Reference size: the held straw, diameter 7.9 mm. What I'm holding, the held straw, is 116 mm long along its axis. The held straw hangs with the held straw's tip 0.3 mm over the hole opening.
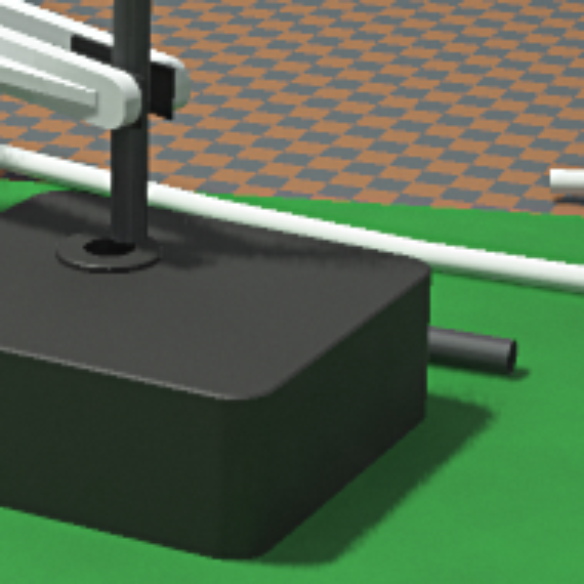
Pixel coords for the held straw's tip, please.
(128, 236)
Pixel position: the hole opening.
(109, 247)
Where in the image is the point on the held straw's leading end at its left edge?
(109, 236)
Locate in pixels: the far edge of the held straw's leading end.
(128, 229)
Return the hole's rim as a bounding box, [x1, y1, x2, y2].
[83, 238, 135, 256]
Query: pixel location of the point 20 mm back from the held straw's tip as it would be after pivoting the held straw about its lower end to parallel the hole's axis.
(130, 145)
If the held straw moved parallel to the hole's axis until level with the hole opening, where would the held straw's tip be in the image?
(128, 237)
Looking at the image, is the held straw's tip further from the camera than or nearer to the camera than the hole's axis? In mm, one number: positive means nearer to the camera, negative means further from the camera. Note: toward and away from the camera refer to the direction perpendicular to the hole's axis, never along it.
-5.9
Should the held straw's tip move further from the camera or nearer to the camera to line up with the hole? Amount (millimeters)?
nearer, 5.9 mm
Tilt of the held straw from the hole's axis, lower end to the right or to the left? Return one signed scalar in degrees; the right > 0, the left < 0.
0.2
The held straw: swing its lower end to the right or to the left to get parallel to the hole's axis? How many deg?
left, 0.2 deg
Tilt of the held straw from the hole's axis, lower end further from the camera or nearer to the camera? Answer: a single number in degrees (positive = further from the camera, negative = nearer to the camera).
2.7
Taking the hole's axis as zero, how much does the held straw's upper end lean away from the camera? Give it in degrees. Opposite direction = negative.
-2.7
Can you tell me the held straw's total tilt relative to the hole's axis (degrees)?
2.7 deg
